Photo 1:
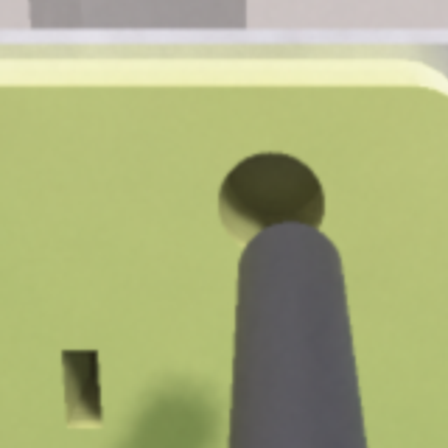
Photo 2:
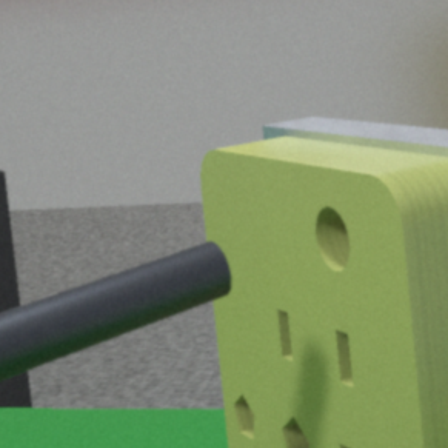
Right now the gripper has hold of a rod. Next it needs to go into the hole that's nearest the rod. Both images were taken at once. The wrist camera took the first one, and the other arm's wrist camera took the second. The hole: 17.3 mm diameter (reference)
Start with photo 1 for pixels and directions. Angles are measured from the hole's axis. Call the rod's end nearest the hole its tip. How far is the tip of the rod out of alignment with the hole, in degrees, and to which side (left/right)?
2.1 degrees, left

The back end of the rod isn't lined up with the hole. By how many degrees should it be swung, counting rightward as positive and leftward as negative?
-2.1°

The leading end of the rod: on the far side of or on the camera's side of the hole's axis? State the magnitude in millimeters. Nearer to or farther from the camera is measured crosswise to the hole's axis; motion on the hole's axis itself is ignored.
0.7 mm to the camera's side

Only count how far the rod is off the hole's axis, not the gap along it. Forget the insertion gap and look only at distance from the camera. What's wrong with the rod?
Too close to the camera.

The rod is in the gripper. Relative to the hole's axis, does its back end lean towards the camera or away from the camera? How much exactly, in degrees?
5.3° away
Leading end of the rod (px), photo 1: (290, 271)
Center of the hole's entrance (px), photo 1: (271, 204)
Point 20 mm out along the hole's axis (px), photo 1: (267, 241)
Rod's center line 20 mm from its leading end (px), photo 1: (293, 339)
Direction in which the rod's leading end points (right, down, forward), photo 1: [-0.03, -0.43, 0.90]
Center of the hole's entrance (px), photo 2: (332, 238)
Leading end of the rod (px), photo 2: (217, 268)
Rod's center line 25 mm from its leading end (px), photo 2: (123, 302)
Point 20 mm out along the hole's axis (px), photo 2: (265, 255)
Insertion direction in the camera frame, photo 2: [0.80, -0.11, 0.59]
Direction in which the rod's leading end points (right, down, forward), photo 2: [0.77, -0.21, 0.60]
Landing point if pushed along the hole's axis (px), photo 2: (339, 238)
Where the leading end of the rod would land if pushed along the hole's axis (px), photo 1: (293, 202)
